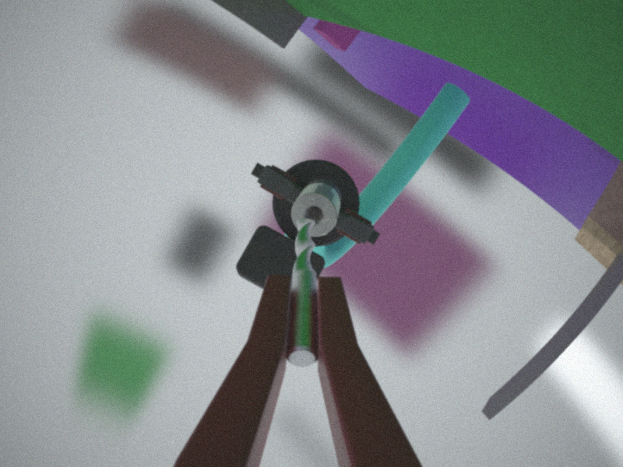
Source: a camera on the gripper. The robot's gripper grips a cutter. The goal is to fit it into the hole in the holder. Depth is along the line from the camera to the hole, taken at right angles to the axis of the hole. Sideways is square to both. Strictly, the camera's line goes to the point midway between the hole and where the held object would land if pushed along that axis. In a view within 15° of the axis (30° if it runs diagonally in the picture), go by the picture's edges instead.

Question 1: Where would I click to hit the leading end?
x=305, y=222

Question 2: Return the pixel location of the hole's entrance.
x=313, y=215

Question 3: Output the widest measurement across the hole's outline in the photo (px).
19 px

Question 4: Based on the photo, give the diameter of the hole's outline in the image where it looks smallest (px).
18 px

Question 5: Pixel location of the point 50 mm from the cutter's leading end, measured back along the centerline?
x=303, y=294

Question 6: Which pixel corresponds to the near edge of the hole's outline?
x=317, y=207

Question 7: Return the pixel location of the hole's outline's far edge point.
x=310, y=223

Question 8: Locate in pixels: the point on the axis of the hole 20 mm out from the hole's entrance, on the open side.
x=306, y=231

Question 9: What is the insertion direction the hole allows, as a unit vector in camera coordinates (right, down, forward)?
[0.16, -0.37, 0.91]

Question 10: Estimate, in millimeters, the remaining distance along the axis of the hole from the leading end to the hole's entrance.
13.2 mm

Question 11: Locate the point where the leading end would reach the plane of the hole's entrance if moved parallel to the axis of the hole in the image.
x=310, y=212

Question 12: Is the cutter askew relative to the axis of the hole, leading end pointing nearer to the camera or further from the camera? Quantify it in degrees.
nearer, 1°

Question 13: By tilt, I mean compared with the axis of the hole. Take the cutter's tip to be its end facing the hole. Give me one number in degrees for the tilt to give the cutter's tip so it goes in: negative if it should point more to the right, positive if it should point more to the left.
-10°
